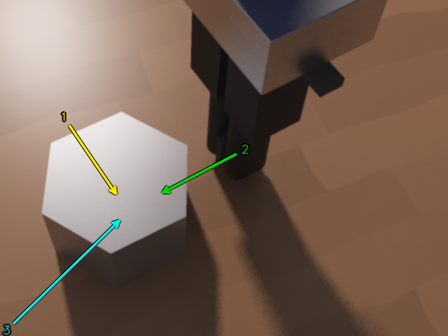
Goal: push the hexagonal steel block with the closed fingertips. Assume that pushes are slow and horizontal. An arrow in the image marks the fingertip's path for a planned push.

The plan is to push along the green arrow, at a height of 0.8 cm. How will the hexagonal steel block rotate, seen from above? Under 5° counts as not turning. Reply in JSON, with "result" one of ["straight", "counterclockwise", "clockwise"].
{"result": "straight"}
